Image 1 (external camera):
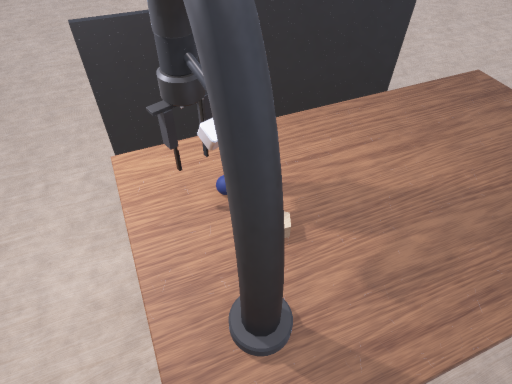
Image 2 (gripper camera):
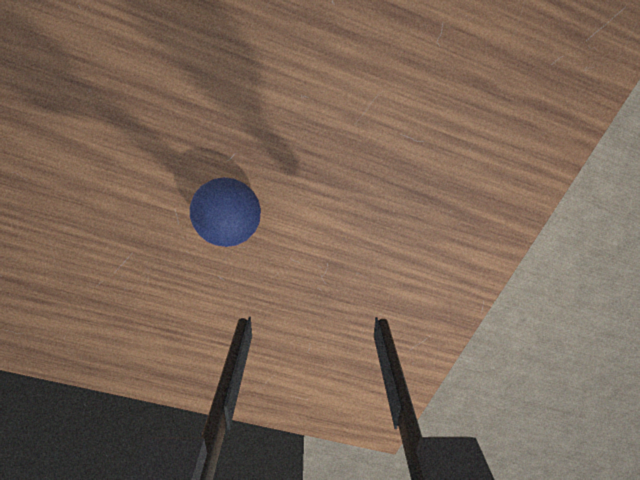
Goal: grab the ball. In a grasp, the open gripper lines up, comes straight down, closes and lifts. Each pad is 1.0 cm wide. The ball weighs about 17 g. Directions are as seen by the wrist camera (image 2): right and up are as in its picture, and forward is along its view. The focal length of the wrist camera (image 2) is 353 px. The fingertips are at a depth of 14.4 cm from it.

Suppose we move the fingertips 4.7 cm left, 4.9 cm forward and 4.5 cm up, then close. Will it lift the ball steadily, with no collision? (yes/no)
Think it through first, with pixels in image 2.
Open fingertips: (182, 221) and (274, 221)
Their height above the table: 2.3 cm
Way in: clear.
The fingers overlap it by 1.5 cm from their tips.
Width at the pads: 3.6 cm
Once gripped, the pads press on it about 10° from head-on.
Weight: about 17 g
Center of mass: (226, 212), 0.4 cm horizontally from the middle of where it's gripped
The pads can hold that.
Answer: yes
